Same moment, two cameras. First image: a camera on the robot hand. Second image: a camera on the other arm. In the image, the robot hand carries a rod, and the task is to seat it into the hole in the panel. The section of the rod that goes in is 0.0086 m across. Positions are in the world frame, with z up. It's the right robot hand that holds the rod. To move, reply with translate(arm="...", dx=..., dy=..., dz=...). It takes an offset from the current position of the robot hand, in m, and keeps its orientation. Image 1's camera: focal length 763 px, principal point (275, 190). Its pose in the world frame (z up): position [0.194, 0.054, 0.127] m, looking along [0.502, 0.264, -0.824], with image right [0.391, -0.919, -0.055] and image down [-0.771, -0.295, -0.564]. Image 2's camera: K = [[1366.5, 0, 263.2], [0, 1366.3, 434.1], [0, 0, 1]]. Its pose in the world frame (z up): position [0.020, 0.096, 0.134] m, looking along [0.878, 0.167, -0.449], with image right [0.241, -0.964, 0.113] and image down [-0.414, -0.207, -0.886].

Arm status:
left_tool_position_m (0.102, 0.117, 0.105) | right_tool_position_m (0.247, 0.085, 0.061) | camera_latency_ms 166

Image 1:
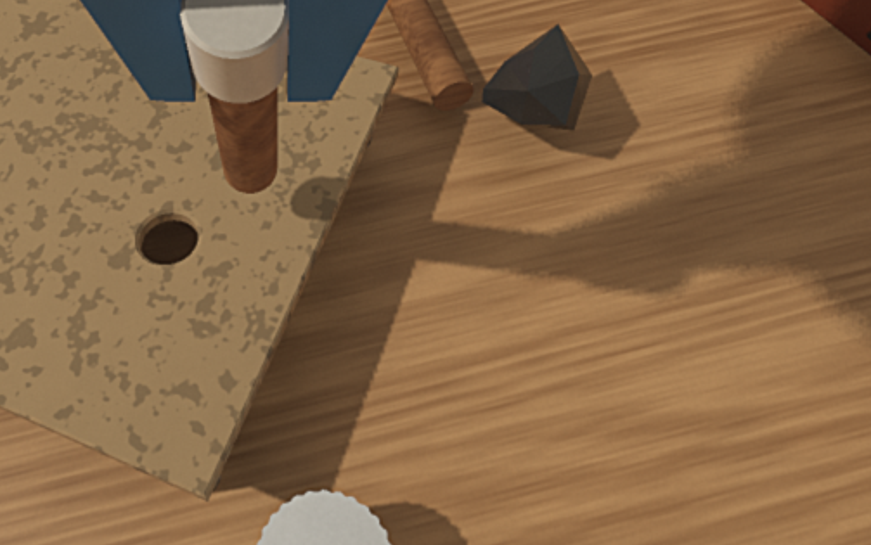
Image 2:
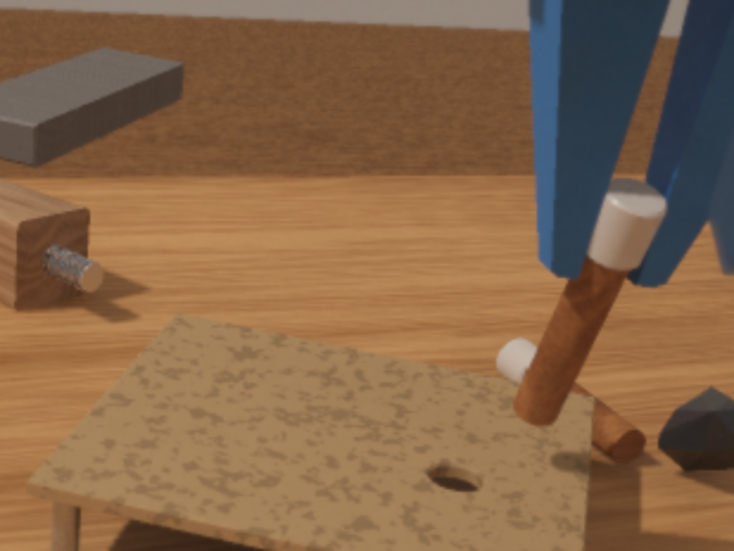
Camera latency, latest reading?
166 ms
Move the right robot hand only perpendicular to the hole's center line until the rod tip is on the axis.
translate(arm="right", dx=-0.011, dy=0.011, dz=0.000)
